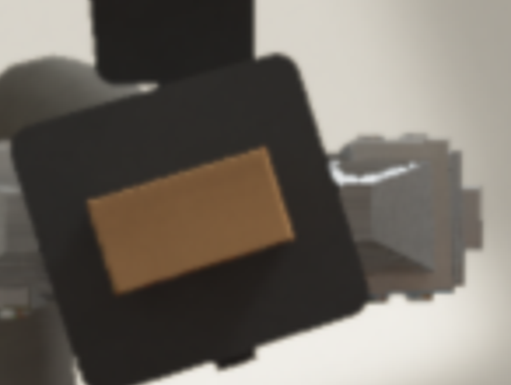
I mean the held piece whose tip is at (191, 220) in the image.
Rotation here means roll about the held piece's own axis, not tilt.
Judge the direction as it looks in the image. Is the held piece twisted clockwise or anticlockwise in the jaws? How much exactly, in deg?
16 deg anticlockwise
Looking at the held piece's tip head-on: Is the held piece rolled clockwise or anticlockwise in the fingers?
Anticlockwise
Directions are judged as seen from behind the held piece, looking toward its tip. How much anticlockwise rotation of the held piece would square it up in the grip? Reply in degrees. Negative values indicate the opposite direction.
16
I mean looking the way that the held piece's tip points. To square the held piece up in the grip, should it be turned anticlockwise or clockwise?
Anticlockwise
